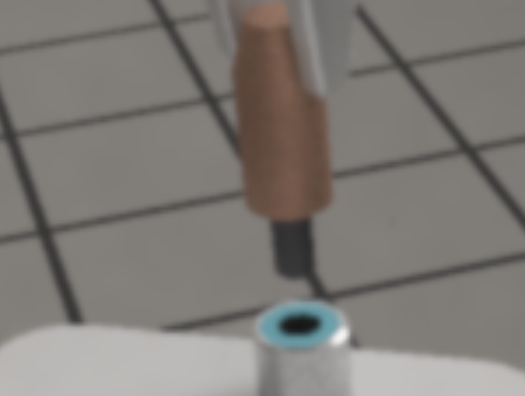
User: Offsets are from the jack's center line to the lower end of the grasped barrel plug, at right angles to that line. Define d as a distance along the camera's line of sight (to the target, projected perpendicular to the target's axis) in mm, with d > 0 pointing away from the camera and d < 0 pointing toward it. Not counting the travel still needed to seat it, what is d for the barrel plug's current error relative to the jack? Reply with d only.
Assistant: 4.6

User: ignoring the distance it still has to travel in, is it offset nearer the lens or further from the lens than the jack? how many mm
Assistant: further from the lens, 4.6 mm

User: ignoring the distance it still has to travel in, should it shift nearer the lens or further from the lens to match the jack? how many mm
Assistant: nearer the lens, 4.6 mm
